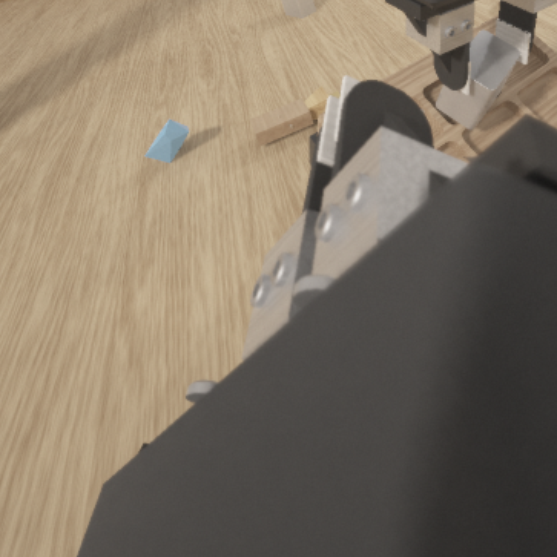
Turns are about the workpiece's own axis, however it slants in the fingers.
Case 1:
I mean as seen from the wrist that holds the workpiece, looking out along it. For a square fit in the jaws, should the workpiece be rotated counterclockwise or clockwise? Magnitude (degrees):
19.7° clockwise
